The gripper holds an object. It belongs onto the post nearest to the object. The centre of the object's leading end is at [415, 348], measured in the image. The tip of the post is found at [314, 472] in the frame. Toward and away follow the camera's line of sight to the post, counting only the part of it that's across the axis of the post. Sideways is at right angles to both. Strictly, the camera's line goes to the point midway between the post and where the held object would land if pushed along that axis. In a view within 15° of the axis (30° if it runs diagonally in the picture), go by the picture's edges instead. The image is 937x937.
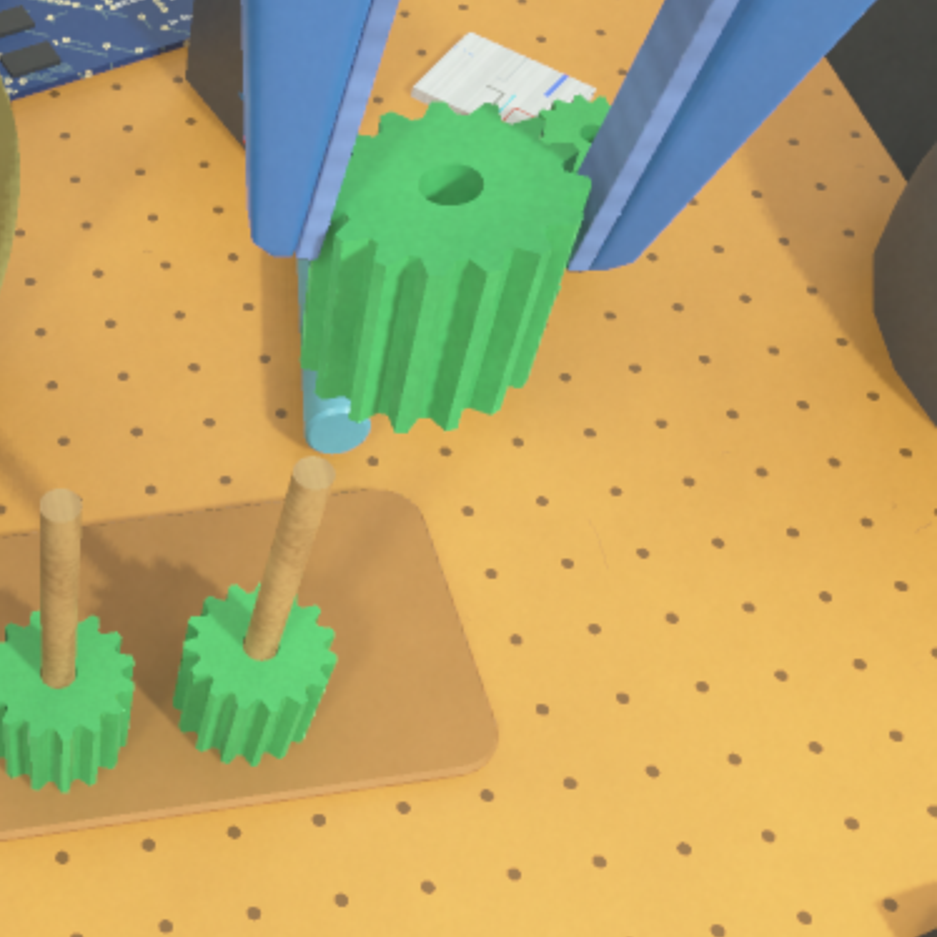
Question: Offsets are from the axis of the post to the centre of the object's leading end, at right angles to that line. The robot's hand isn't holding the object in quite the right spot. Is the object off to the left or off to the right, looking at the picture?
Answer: It's off to the right.

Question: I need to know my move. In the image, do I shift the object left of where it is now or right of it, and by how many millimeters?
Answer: Left of it, 6 mm

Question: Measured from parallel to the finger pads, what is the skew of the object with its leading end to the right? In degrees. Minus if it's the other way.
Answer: 10.3

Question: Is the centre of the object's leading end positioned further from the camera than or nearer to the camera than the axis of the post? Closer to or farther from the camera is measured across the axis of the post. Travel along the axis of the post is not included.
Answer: nearer
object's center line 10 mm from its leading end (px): [434, 261]
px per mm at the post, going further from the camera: 6.5
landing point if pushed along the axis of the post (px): [359, 496]
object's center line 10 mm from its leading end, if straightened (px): [446, 263]
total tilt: 6.7°
